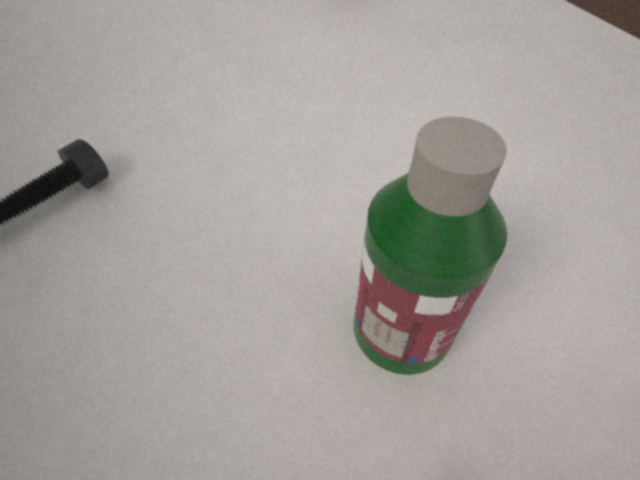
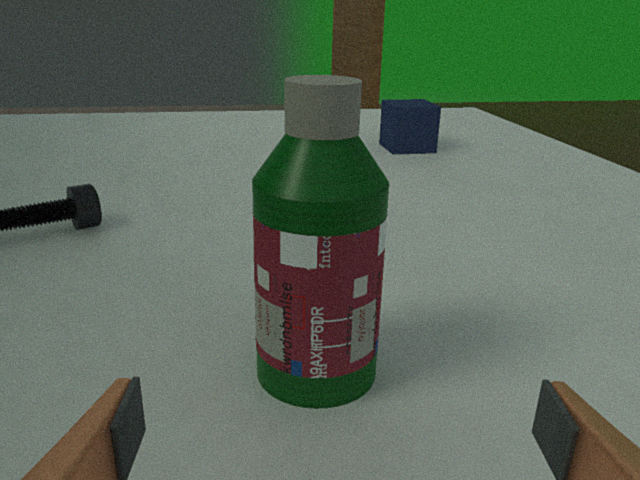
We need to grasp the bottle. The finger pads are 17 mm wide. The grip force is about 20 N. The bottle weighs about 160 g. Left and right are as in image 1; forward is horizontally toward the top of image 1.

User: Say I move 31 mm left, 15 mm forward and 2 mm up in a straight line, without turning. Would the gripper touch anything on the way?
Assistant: No.
